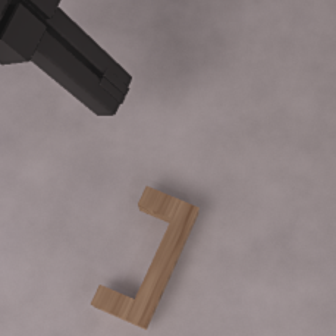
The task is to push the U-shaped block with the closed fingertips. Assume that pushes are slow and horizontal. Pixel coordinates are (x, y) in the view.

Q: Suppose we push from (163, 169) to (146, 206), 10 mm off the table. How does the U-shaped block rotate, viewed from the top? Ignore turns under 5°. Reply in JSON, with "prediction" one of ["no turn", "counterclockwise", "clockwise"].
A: {"prediction": "counterclockwise"}
